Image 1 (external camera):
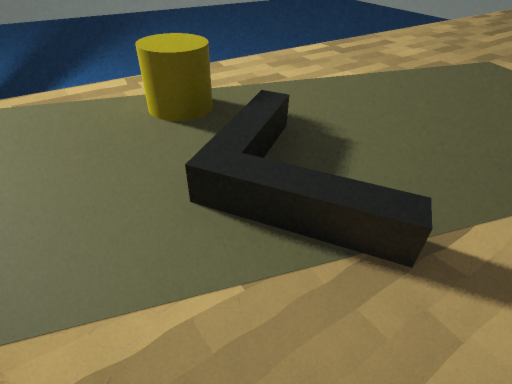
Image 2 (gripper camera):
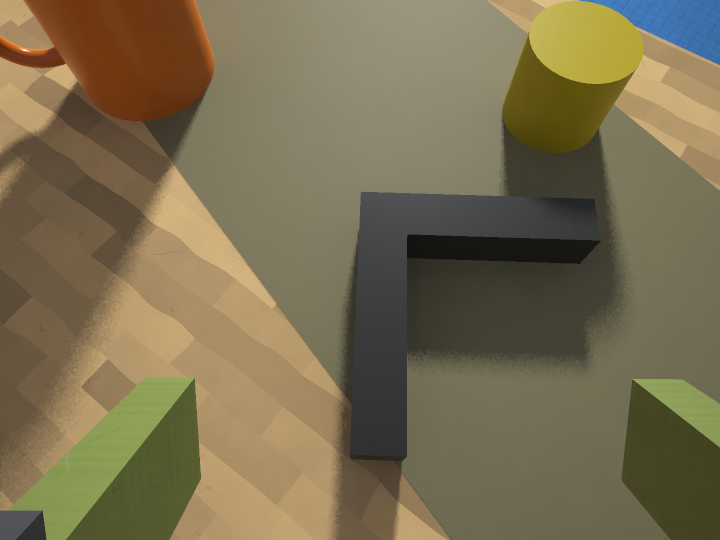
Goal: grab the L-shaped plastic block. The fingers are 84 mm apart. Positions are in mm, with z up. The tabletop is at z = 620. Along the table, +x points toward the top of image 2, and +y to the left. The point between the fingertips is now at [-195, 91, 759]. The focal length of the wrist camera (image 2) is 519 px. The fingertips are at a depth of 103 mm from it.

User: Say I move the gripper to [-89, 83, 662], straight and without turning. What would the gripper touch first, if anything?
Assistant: Nothing
